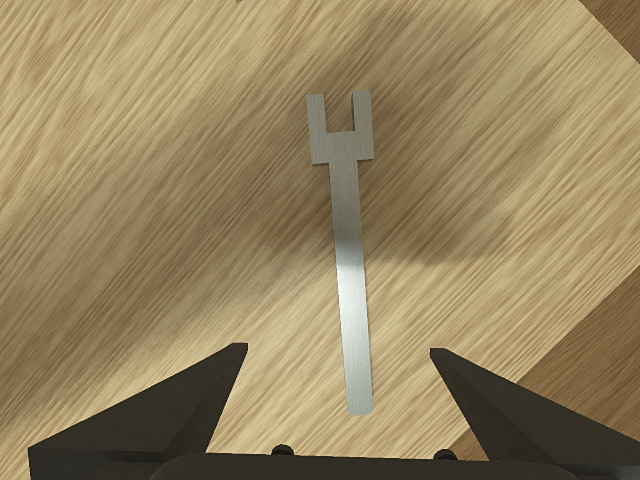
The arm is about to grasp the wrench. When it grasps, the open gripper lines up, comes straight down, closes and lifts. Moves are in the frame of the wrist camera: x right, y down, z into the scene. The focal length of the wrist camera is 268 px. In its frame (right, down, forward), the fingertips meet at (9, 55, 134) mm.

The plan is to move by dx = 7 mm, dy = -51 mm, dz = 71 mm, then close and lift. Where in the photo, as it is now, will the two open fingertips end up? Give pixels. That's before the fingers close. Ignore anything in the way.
(282, 242) and (401, 245)

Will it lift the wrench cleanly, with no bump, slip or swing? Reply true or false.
false

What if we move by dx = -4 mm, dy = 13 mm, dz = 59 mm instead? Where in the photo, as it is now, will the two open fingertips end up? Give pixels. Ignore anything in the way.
(265, 332) and (391, 336)

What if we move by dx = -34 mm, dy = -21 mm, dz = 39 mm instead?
(210, 290) and (351, 294)

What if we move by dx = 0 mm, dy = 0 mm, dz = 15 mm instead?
(254, 336) and (418, 340)

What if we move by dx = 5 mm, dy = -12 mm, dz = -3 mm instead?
(257, 324) and (442, 329)
